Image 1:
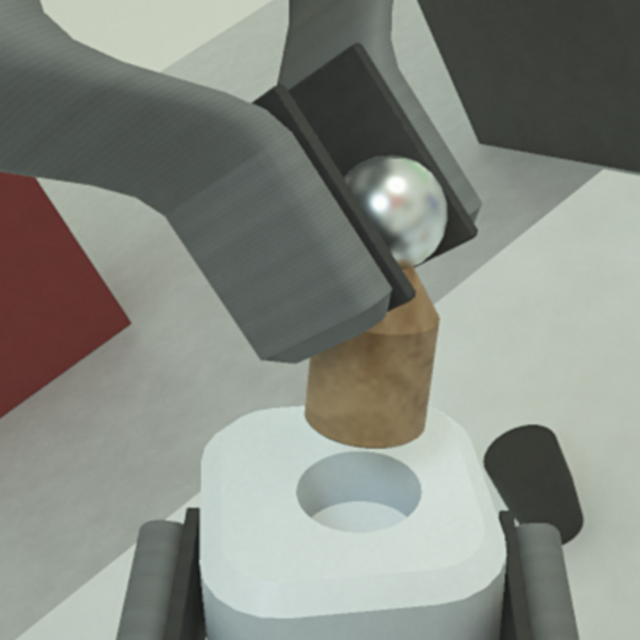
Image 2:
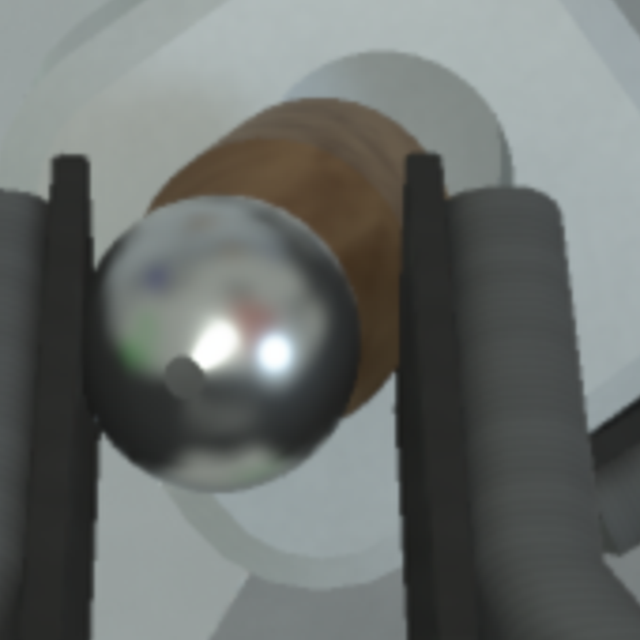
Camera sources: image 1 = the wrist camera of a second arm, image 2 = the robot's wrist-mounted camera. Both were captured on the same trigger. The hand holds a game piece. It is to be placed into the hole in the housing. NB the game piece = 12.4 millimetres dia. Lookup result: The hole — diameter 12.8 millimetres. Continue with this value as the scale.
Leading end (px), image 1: (364, 423)
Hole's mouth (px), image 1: (359, 489)
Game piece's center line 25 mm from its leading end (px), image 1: (392, 184)
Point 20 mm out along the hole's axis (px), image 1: (358, 321)
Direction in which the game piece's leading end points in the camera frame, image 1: [-0.11, 0.95, 0.30]
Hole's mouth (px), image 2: (382, 183)
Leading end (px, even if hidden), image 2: (325, 230)
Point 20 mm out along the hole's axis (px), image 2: (406, 275)
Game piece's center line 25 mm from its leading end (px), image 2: (201, 360)
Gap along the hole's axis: 6.1 mm
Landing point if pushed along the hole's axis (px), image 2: (321, 204)
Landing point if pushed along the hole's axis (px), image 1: (364, 470)
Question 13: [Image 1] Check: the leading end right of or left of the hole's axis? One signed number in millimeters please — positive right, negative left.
0.6
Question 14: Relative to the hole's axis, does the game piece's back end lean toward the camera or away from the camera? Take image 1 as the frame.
Away
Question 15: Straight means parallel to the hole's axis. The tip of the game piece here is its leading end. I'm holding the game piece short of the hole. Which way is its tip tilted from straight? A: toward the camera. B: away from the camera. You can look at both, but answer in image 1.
A
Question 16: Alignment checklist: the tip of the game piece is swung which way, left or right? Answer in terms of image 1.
left
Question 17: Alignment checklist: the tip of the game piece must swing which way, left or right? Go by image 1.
right
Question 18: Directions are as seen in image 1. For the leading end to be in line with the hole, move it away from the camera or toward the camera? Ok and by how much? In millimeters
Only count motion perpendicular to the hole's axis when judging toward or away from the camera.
Toward, 3.1 mm
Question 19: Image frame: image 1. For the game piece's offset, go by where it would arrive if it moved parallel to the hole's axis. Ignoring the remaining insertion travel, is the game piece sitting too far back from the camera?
Yes.
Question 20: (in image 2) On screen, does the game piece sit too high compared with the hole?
No
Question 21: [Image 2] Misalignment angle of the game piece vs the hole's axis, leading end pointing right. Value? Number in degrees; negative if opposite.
12
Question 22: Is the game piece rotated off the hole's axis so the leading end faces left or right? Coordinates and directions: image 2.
Right
